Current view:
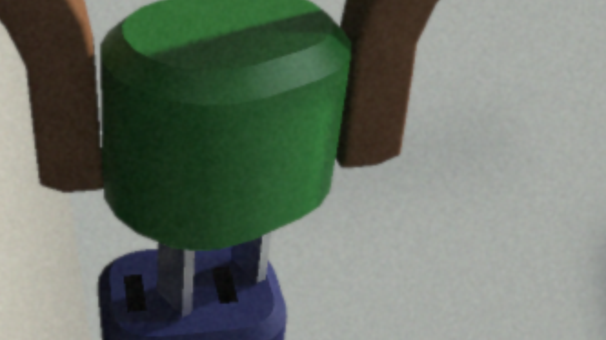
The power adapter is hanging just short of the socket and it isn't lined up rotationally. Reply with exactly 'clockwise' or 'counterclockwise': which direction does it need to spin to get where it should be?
clockwise
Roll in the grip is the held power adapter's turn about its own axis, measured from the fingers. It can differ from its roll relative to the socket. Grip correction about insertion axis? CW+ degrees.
+26.1°
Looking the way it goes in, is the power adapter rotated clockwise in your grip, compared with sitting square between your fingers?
No
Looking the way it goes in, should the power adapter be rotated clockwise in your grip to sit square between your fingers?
Yes
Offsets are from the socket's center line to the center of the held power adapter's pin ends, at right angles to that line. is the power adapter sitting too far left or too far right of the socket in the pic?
too far right
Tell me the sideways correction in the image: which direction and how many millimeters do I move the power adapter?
Left, 4.4 mm
